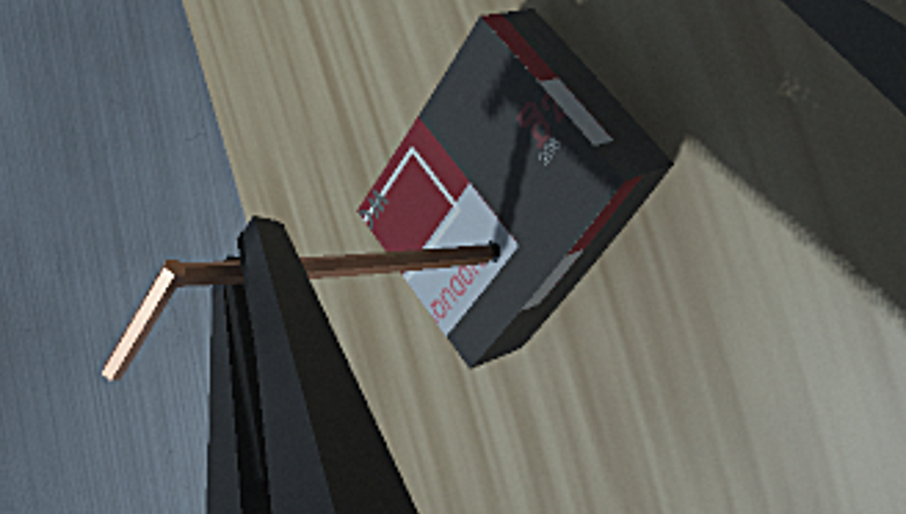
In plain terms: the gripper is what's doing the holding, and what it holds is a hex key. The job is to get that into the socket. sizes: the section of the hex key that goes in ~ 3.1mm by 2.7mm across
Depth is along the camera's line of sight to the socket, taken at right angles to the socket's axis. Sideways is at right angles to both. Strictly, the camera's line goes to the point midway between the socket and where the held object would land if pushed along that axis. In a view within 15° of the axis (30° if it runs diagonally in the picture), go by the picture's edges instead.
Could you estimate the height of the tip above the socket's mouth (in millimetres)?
2 mm
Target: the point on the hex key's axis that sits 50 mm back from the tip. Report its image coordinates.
(216, 273)
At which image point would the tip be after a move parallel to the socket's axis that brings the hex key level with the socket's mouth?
(497, 250)
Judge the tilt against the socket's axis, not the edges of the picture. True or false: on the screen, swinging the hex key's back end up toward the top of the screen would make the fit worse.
True
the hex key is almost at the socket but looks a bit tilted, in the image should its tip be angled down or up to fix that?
its tip should be angled up.
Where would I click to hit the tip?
(487, 253)
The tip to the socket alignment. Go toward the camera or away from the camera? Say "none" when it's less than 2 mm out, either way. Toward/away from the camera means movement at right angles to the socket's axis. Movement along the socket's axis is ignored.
none
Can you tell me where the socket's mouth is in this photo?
(492, 251)
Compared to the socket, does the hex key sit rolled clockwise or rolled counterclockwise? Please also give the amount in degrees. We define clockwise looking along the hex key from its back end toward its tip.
Hard to tell from this view: somewhere between 34° clockwise and 10° counterclockwise. I'd look again from closer, or from another side.
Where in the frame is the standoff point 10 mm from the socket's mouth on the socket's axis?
(448, 266)
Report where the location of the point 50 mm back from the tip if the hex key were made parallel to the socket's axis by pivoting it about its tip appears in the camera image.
(224, 332)
